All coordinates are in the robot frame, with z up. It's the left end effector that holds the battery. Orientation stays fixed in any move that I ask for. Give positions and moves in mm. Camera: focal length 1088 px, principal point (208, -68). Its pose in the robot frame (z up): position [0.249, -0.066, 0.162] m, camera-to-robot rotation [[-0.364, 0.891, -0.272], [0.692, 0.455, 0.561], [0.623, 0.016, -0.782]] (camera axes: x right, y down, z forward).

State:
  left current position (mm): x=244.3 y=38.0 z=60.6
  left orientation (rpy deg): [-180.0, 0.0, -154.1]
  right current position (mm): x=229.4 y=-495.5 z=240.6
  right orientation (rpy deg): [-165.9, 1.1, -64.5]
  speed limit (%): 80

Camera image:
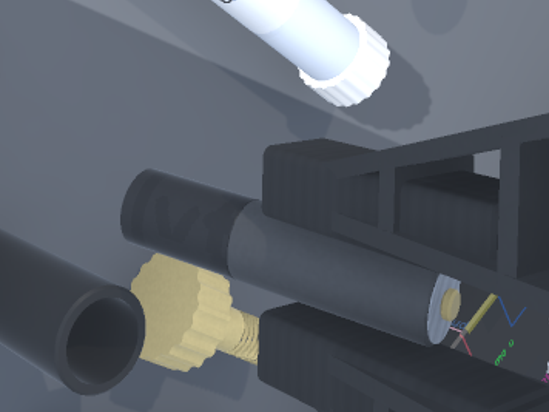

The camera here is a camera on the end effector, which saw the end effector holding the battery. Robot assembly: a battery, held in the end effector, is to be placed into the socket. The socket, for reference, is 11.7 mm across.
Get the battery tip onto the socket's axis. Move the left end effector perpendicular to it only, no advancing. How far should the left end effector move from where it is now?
x=18.4 y=3.8 z=0.0
